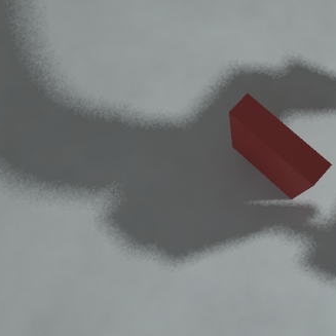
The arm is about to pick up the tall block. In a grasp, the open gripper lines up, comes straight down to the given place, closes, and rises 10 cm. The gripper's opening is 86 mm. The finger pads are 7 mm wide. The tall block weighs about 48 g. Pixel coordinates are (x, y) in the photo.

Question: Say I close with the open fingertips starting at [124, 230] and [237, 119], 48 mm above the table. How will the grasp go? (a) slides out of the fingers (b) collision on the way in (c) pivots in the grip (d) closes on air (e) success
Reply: b
